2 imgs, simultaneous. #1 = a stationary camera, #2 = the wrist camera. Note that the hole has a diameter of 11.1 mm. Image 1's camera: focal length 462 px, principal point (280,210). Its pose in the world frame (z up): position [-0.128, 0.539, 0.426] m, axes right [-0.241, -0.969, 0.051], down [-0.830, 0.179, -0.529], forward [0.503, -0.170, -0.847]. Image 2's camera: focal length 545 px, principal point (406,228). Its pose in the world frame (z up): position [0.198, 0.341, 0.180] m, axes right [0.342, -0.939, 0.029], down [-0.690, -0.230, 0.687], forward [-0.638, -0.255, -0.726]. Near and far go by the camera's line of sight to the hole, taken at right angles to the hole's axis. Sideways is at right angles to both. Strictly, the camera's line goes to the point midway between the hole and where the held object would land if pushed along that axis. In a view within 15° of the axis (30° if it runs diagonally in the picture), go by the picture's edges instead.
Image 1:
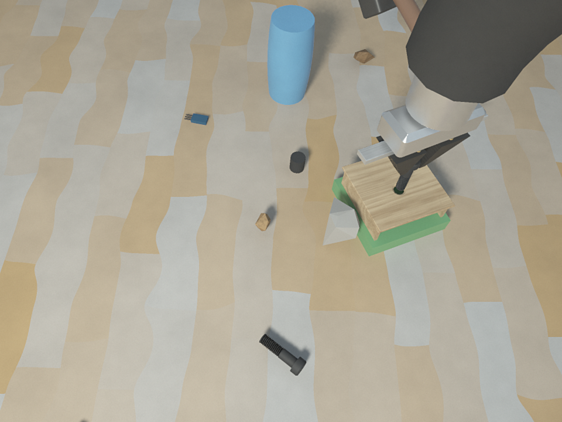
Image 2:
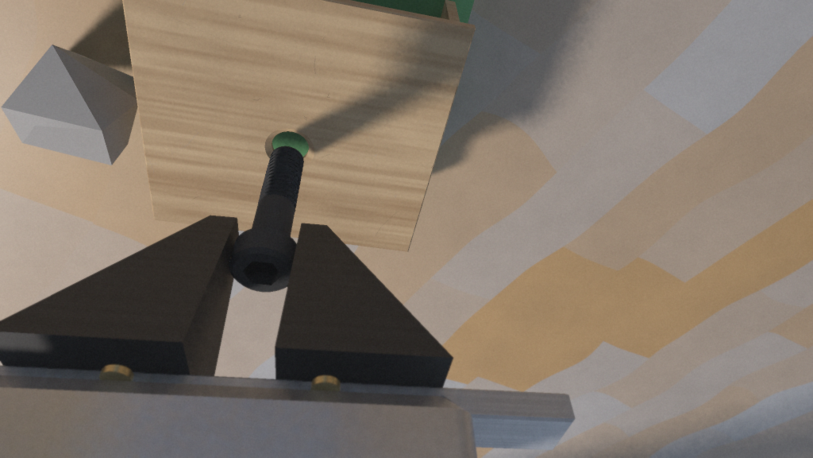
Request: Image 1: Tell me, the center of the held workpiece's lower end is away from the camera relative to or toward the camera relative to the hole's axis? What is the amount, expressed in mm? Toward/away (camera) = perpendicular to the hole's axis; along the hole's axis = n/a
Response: toward, 0.3 mm
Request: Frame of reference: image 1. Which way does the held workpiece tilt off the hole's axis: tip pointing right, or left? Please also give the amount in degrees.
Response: 0°
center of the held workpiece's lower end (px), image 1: (400,186)
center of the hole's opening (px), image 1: (399,189)
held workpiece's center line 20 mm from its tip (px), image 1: (405,175)
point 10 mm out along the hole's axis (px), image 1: (401,183)
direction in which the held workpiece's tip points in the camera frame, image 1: [-0.05, 0.53, 0.85]
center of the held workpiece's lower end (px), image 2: (287,159)
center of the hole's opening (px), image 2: (289,149)
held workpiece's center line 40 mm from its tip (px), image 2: (265,258)
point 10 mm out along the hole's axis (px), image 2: (285,169)
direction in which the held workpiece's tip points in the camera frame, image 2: [-0.03, -0.69, 0.73]
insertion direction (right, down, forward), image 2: [-0.03, -0.69, 0.73]
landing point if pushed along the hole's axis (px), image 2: (289,150)
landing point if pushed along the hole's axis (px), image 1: (399,189)
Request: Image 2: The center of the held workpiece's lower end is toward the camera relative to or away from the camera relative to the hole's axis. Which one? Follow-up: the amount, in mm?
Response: away, 0.3 mm
